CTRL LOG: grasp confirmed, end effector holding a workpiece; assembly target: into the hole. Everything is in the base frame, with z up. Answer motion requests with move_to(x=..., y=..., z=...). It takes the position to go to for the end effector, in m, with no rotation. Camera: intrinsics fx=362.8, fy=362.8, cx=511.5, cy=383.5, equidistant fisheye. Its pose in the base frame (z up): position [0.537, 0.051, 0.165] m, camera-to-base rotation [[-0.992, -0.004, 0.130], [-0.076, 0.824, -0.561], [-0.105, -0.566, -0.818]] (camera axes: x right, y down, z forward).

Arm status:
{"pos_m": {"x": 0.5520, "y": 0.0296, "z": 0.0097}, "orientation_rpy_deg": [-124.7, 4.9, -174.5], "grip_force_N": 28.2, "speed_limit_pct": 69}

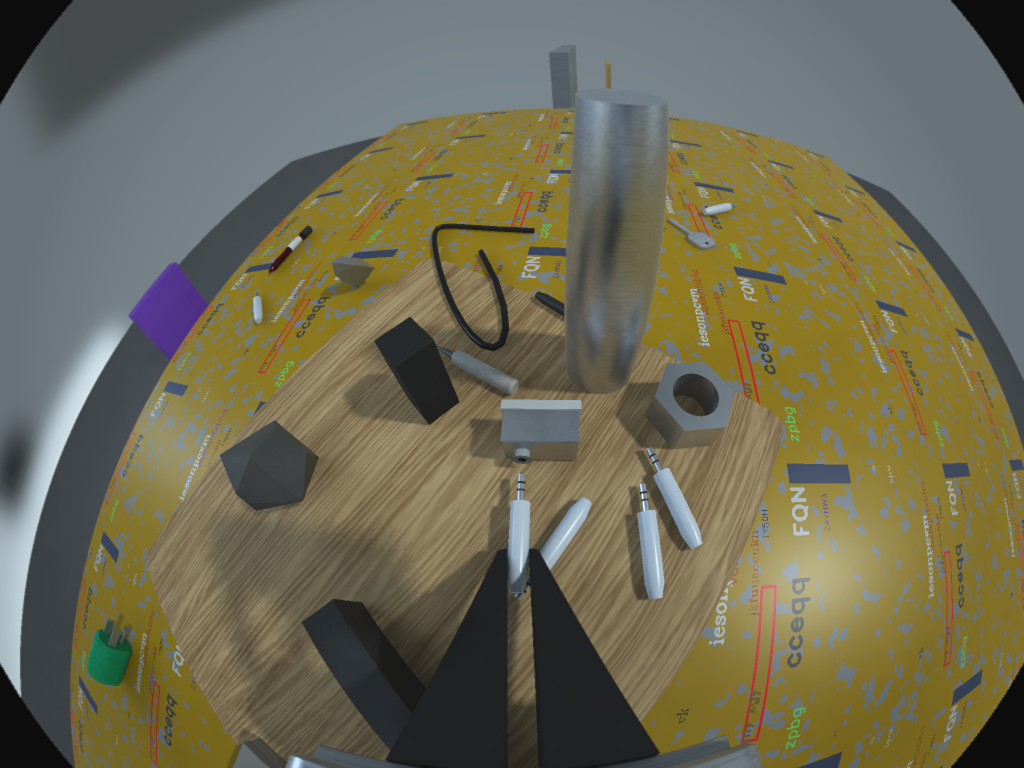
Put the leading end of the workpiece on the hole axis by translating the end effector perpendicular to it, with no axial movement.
move_to(x=0.5521, y=0.0296, z=0.0113)
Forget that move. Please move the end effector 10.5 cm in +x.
move_to(x=0.6570, y=0.0296, z=0.0097)
